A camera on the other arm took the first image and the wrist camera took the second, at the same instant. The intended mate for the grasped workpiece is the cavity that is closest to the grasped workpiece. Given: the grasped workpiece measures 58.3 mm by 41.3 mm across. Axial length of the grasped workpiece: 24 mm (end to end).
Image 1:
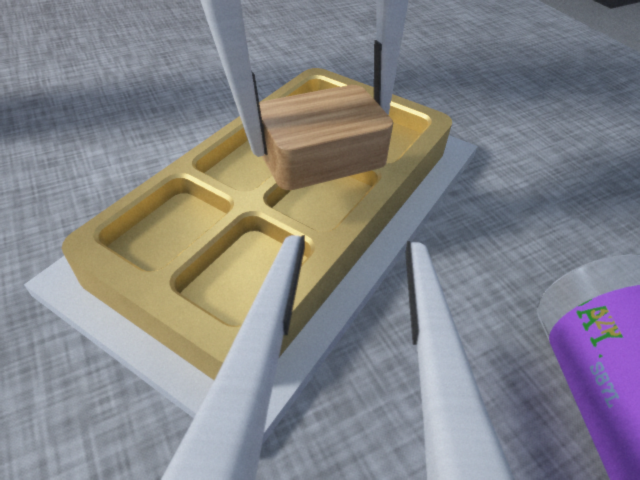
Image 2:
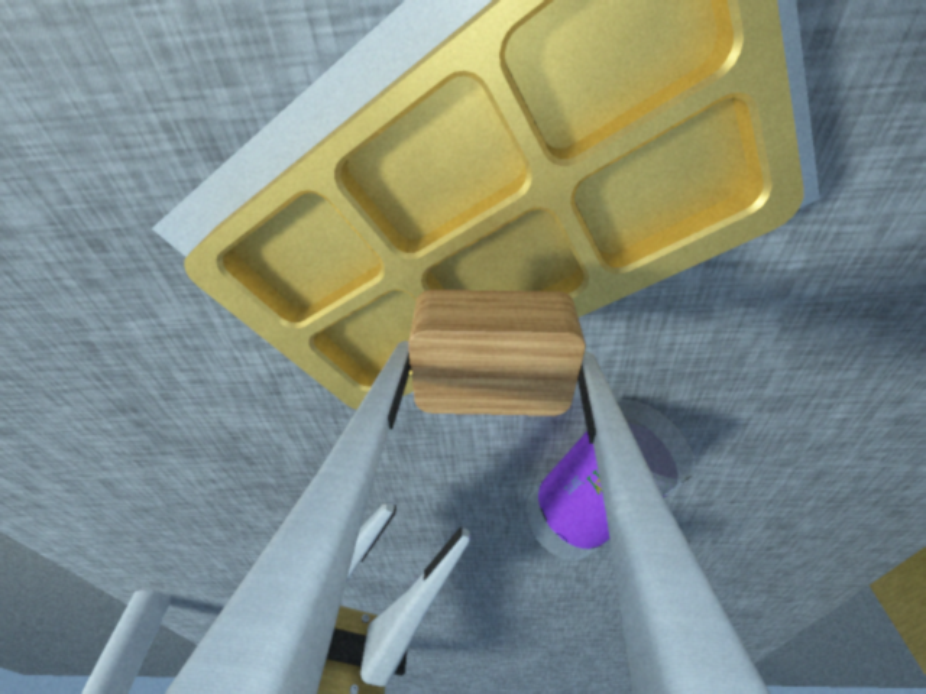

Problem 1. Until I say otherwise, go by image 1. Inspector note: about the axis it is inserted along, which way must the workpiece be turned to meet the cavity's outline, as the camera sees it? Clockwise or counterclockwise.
counterclockwise
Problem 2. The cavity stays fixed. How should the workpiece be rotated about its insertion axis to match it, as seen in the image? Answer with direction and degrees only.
counterclockwise 33 degrees
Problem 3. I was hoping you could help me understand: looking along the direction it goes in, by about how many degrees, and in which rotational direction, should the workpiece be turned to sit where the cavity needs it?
33° counterclockwise
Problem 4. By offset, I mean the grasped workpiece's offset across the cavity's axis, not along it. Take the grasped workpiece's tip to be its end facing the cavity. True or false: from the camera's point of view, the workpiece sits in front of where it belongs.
True
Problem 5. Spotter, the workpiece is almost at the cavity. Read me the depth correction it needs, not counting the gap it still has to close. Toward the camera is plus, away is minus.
-8 mm
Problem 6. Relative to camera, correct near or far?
Far
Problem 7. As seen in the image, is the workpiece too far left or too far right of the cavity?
Too far left
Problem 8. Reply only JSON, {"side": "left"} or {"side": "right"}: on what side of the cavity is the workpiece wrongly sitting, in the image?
{"side": "left"}
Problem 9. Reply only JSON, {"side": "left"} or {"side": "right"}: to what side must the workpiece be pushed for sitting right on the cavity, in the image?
{"side": "right"}
